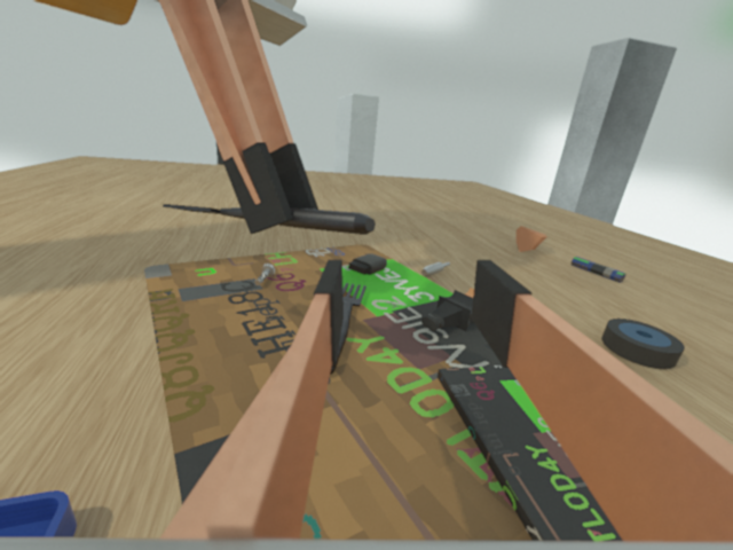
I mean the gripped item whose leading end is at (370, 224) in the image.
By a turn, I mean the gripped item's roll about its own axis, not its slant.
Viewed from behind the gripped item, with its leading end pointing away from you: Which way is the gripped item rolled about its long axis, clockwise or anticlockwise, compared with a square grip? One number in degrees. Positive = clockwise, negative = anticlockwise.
-16.3
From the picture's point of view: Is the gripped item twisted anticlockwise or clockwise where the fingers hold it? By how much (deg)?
16.3° clockwise
